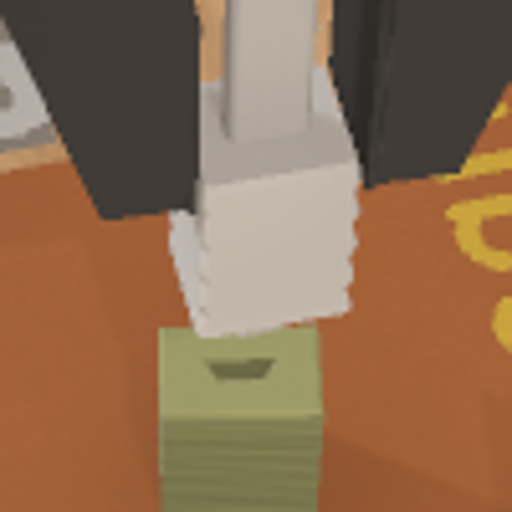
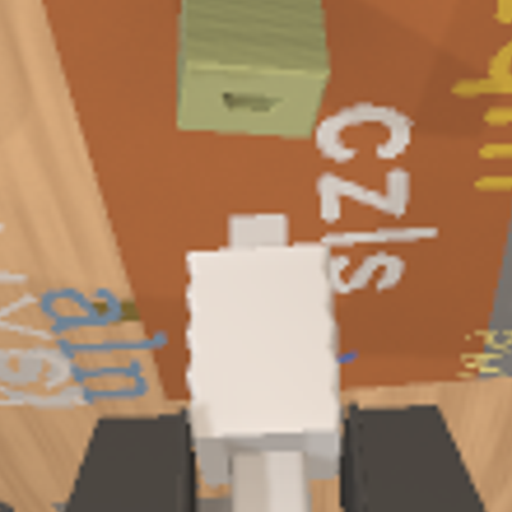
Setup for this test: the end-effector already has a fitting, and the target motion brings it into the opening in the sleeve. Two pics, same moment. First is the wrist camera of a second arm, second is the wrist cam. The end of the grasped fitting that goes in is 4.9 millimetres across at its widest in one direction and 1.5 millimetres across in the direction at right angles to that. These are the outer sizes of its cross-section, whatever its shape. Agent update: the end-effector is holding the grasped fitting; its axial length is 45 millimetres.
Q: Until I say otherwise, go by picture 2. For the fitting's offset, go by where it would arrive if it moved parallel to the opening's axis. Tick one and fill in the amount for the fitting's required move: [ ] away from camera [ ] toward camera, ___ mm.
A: Toward camera, 4 mm
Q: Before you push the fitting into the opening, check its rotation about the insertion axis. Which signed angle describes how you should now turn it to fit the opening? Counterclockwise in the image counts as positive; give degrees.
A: -12°
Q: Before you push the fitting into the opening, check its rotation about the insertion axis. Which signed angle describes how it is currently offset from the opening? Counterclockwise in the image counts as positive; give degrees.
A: +12°
